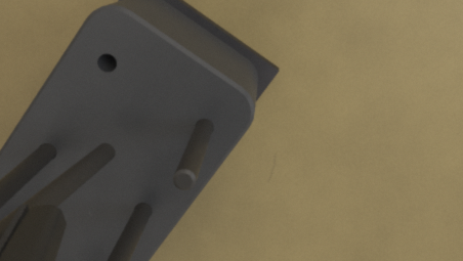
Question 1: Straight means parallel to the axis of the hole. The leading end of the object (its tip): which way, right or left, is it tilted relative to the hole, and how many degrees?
Right, 9°

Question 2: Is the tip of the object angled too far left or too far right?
Too far right

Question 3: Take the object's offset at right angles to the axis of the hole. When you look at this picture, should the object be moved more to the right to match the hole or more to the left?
left

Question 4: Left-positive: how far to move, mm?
1.2 mm

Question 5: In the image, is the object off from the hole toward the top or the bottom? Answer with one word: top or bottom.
bottom

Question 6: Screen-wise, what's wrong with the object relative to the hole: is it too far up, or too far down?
It's too far down on the screen.

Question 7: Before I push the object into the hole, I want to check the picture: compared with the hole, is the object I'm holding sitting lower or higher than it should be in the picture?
lower
